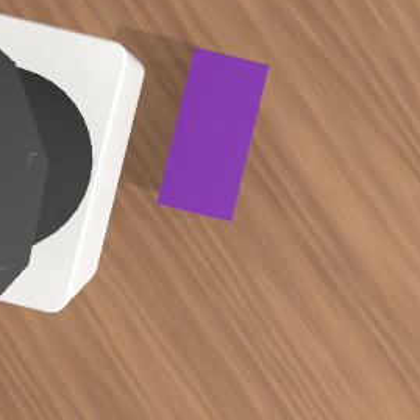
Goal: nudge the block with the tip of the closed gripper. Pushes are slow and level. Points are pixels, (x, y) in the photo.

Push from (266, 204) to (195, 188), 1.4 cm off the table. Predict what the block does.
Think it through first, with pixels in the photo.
In the photo, it goes mostly left.
The center of mass is at (213, 134).
The push's line passes below the center of mass.
Pushing left, below the center of mass, turns it clockwise.
Answer: It slides, and turns clockwise by about 35° (seen from above).
